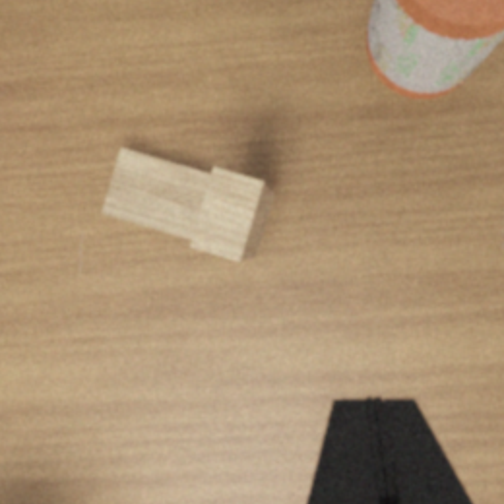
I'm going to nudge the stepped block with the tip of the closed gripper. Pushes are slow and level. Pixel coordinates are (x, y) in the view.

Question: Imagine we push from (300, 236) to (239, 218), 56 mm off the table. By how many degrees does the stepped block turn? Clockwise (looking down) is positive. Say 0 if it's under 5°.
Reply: 0

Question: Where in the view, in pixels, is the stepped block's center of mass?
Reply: (215, 211)
